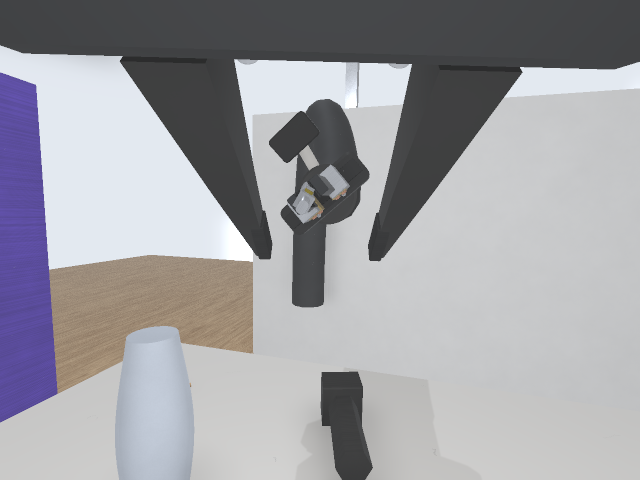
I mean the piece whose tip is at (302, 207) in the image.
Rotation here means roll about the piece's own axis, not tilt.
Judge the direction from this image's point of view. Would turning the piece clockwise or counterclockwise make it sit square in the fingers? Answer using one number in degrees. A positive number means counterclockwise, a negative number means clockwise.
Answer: -18

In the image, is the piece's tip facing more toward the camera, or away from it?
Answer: Toward
